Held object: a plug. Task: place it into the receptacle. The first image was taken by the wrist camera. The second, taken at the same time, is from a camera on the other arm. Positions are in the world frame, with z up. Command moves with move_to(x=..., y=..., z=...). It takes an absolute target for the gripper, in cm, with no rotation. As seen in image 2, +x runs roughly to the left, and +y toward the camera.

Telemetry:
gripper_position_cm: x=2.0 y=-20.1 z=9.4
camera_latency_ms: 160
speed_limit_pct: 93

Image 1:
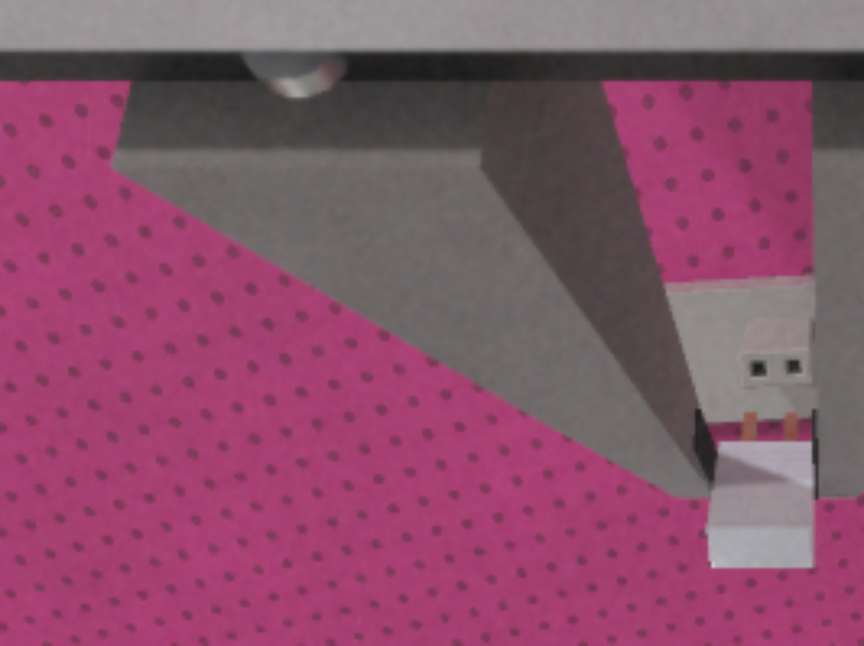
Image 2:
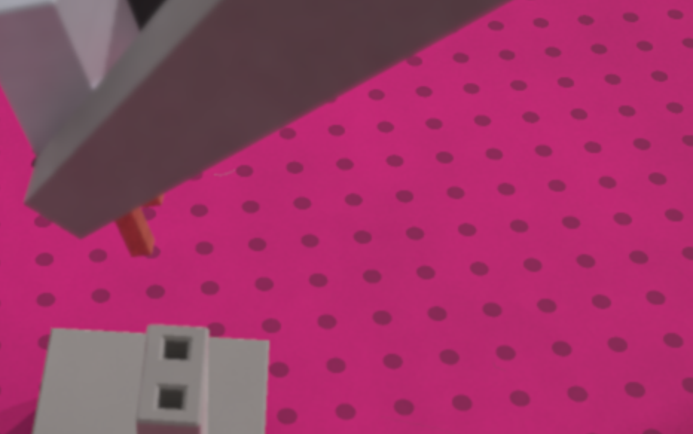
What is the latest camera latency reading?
160 ms
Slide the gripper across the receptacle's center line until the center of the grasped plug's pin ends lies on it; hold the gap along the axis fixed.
move_to(x=1.7, y=-20.0, z=9.4)
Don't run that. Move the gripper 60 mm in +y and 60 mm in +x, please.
move_to(x=8.0, y=-14.1, z=9.4)
